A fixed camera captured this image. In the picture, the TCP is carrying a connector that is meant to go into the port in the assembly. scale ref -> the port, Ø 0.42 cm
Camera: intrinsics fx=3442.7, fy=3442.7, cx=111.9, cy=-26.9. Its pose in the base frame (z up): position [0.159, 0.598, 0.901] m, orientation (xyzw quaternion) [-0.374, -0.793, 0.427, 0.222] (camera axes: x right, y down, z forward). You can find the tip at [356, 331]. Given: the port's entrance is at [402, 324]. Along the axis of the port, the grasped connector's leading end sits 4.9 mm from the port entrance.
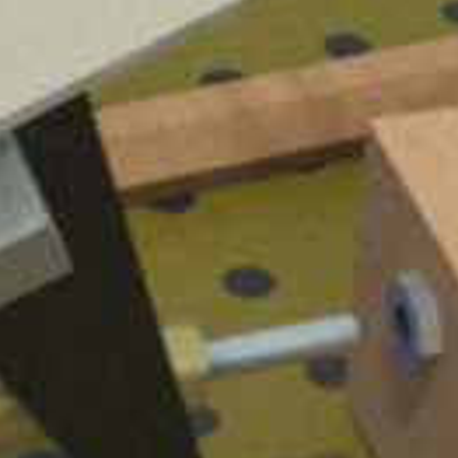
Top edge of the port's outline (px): [399, 303]
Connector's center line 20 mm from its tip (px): [172, 367]
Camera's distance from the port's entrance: 35.0 cm
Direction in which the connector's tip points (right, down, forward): [0.93, -0.14, 0.34]
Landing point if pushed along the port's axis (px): [402, 324]

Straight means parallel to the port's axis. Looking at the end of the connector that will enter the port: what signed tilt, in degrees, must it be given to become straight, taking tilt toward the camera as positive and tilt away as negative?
6°

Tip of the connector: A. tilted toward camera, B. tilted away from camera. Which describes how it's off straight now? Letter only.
B

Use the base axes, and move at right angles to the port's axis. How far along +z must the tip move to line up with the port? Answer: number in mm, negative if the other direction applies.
0

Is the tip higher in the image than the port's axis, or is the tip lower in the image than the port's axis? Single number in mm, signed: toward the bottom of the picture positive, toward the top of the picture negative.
0

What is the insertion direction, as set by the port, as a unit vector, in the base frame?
[-0.81, 0.59, 0.00]

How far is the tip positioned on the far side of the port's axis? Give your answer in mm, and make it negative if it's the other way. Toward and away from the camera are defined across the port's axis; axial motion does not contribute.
0

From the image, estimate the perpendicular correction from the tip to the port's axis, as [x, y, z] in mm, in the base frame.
[0.0, 0.0, 0.0]
